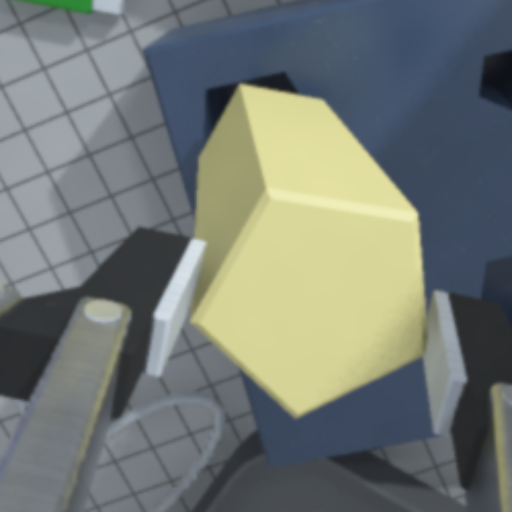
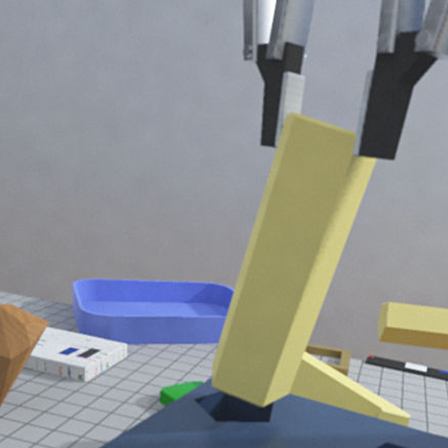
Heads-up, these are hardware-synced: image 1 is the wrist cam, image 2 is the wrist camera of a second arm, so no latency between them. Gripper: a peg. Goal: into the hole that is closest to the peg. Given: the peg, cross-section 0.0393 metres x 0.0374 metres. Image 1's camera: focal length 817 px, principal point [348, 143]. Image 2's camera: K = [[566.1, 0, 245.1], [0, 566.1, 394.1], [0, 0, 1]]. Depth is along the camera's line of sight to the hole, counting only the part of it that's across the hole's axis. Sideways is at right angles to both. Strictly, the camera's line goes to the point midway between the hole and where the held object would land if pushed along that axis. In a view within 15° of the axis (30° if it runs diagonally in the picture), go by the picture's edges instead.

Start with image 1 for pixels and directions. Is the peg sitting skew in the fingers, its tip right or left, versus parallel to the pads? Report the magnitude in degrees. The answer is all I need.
Left, 9°

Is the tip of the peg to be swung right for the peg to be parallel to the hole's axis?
Yes

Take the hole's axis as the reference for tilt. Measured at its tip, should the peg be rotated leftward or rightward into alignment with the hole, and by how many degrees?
Rightward, 8°

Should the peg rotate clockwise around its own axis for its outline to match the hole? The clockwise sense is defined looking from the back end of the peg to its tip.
No

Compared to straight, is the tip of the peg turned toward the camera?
No

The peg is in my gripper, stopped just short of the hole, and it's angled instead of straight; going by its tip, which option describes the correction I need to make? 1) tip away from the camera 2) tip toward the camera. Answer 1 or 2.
2

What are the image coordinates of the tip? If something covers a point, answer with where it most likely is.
[270, 147]

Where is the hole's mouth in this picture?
[259, 133]

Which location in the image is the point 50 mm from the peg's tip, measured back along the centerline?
[285, 193]

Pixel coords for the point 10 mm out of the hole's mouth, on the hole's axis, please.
[255, 142]

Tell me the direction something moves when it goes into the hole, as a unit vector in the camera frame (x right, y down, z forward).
[0.01, -0.28, 0.96]

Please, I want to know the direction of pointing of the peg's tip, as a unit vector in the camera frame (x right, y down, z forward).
[-0.16, -0.21, 0.96]

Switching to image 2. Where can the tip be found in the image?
[246, 385]

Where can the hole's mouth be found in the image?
[236, 405]

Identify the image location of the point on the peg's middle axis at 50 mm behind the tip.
[279, 285]

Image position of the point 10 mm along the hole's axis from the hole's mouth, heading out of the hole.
[238, 386]

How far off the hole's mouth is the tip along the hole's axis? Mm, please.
12.5 mm

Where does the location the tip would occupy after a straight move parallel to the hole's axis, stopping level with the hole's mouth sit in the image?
[243, 409]

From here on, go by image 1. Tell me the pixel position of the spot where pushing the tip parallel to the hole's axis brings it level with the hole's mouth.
[274, 135]

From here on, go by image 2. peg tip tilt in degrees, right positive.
-11

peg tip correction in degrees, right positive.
11

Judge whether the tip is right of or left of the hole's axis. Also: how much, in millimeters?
Right, 3.3 mm

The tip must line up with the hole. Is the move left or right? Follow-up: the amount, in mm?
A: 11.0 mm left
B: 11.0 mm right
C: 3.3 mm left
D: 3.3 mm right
C
